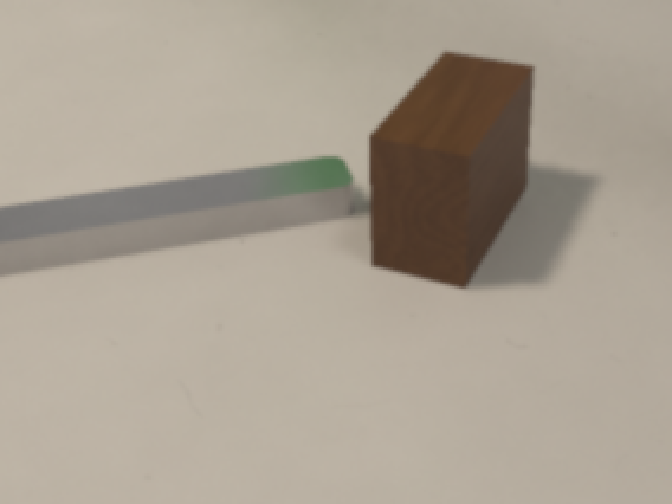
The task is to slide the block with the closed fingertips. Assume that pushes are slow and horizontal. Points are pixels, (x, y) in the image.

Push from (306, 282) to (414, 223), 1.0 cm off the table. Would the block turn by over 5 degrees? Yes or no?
No
